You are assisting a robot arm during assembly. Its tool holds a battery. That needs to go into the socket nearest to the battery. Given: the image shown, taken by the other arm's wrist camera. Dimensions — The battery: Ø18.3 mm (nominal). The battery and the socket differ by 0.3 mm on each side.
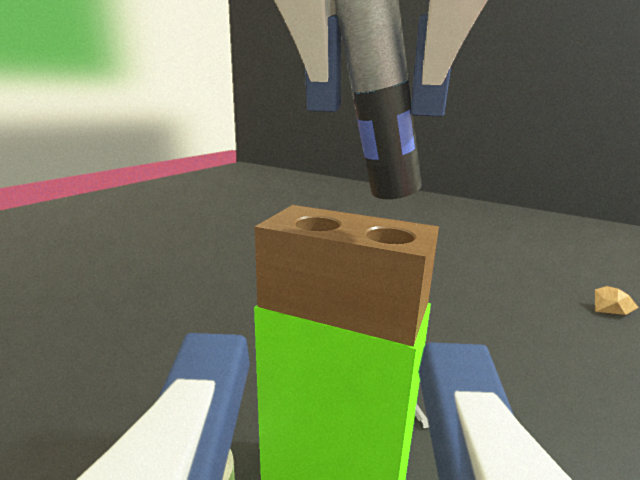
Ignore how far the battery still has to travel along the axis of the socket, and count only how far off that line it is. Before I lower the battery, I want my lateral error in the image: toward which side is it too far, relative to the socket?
The right.

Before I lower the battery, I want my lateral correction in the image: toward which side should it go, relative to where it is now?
The left.

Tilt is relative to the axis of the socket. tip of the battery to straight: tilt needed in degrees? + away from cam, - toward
-10°

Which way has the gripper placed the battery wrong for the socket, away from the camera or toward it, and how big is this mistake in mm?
Toward the camera, 5 mm.

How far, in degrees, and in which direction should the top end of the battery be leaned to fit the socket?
13° to the right

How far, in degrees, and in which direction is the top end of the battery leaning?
13° to the left
